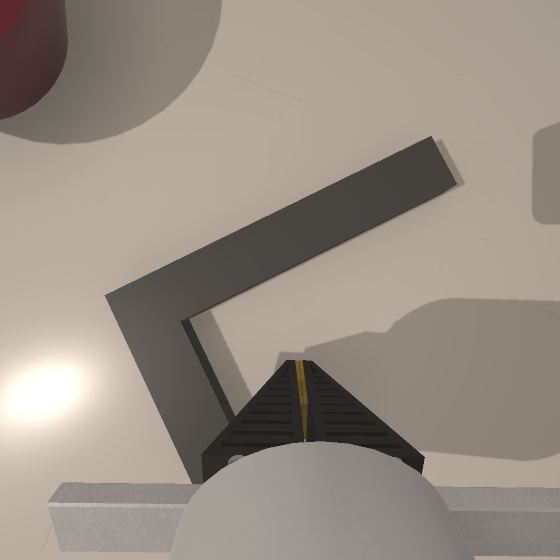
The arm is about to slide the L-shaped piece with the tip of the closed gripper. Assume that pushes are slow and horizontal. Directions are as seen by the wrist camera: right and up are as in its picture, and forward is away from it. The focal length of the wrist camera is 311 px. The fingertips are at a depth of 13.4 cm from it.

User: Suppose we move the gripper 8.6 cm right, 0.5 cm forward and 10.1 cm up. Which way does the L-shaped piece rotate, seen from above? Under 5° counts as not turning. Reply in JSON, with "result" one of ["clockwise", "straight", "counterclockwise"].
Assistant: {"result": "straight"}

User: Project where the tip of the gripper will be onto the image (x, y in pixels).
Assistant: [489, 147]
